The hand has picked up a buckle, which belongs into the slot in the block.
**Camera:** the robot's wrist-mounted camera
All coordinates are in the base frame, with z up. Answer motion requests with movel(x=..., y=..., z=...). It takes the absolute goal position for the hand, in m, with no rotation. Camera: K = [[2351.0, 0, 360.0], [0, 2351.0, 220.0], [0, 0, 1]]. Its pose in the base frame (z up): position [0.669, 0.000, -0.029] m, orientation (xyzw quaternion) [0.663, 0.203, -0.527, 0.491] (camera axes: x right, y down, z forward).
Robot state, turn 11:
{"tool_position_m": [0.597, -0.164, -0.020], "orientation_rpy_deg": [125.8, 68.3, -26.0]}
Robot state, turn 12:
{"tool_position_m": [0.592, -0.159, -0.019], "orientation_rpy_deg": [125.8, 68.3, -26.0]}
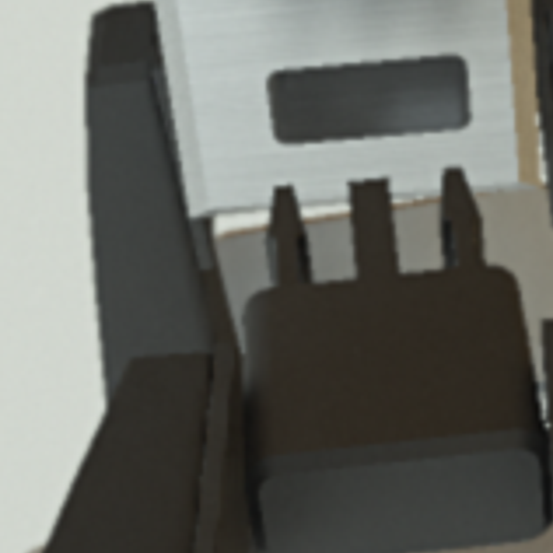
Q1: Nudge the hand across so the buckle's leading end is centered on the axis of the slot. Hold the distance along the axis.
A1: movel(x=0.592, y=-0.159, z=-0.019)
